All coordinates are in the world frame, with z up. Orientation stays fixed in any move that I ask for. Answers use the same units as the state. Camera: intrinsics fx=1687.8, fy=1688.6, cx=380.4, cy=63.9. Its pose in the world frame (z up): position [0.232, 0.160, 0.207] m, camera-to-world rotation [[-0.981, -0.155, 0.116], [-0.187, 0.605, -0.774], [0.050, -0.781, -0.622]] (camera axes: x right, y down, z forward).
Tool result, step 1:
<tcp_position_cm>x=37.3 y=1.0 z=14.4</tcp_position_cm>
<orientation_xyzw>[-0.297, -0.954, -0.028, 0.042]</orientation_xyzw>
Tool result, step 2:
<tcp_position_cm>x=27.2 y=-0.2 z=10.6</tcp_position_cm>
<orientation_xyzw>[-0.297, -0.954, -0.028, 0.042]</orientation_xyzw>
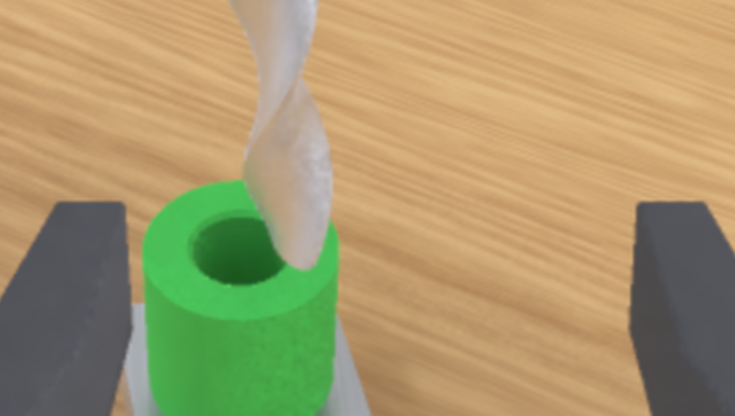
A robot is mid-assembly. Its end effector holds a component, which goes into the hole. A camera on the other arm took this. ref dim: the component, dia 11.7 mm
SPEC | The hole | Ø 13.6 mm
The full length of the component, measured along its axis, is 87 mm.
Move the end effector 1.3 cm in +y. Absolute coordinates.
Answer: x=27.2 y=1.1 z=10.6

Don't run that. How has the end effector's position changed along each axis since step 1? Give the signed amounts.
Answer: x=-10.1 y=-1.2 z=-3.8
